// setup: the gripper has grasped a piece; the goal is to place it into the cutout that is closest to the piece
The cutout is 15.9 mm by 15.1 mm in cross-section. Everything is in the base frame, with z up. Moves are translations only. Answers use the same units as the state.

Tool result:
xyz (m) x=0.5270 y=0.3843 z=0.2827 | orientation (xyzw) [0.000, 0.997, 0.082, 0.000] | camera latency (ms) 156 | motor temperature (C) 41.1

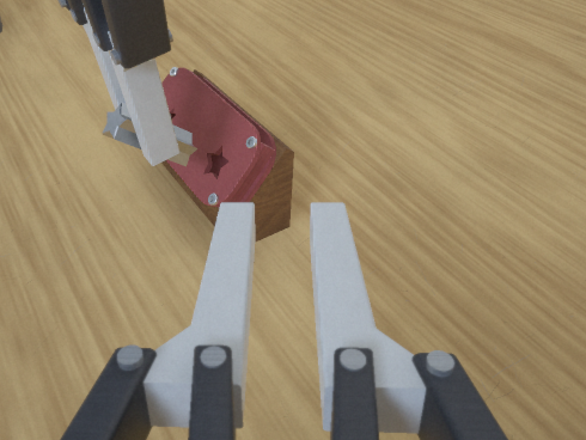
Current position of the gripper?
x=0.5270 y=0.3843 z=0.2827
